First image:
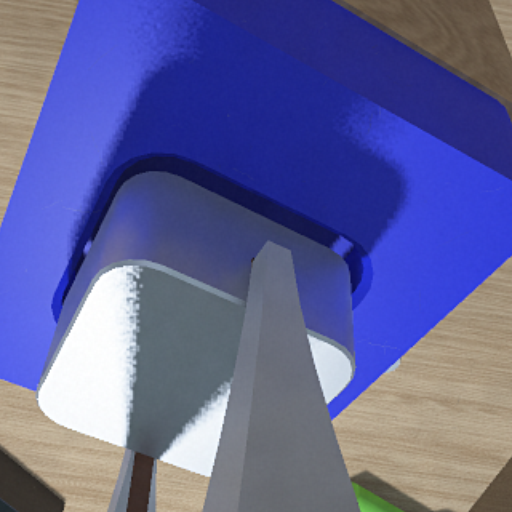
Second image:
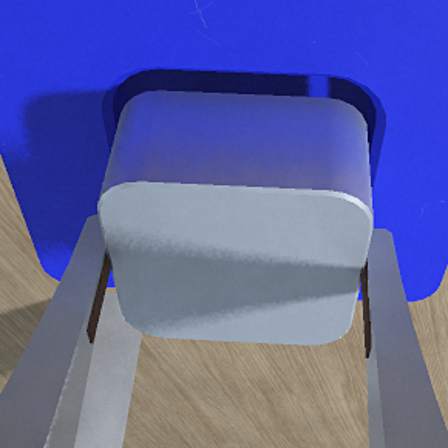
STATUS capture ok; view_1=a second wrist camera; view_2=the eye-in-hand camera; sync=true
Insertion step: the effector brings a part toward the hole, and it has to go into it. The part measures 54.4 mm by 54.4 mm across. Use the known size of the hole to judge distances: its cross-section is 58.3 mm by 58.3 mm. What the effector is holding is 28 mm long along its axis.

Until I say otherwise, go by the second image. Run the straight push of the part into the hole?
Yes. It's lined up and straight, so slide it straight in.
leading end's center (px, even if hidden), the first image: (200, 296)
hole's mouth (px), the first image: (204, 297)
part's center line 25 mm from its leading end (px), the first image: (188, 378)
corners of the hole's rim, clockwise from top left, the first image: (136, 141), (386, 263), (253, 407), (47, 327)
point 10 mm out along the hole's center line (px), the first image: (200, 328)
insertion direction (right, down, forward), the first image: [0.08, -0.76, 0.65]
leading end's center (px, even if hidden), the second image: (243, 183)
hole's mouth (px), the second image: (243, 179)
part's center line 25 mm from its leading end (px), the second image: (236, 265)
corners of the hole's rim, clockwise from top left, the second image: (103, 72), (384, 84), (350, 260), (136, 250)
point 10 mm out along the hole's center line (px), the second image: (240, 209)
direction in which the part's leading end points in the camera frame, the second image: [0.05, -0.79, 0.61]
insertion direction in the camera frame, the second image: [0.05, -0.79, 0.62]
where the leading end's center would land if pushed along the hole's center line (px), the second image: (243, 182)
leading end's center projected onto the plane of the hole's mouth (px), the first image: (200, 296)
